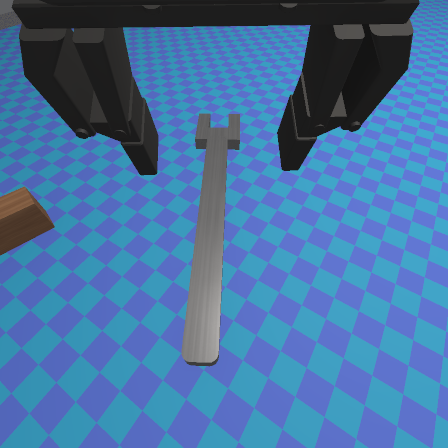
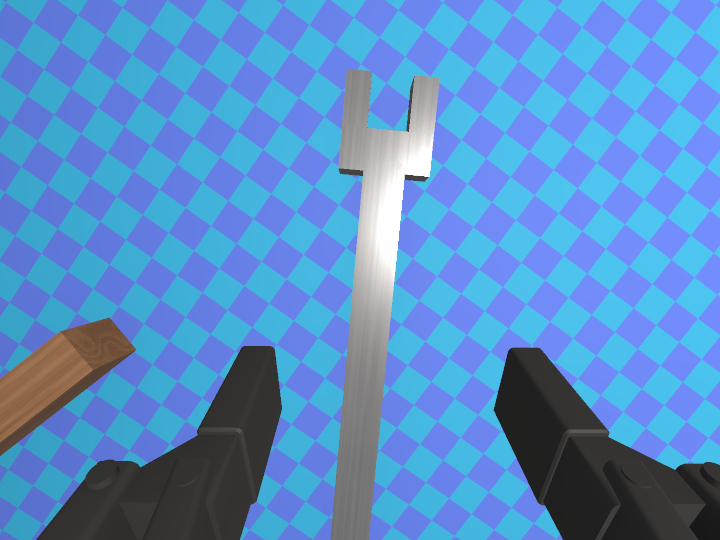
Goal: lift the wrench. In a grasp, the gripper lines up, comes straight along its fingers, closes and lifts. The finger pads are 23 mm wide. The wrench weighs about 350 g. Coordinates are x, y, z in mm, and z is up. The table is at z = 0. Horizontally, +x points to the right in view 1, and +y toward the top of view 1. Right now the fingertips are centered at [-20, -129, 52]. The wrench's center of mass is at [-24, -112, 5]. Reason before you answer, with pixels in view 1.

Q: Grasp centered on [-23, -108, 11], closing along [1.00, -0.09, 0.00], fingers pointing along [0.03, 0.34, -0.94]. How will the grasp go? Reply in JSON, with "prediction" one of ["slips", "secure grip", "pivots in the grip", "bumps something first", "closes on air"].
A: Open fingertips: [170, 178] and [261, 184]
Their height above the table: 11 mm
Way in: clear.
The fingers overlap it by 4 mm from their tips.
Width at the pads: 17 mm
Once gripped, the pads press on it about 5° from head-on.
Weight: about 350 g
Center of mass: [213, 189]
The pads can hold that.
Answer: {"prediction": "secure grip"}
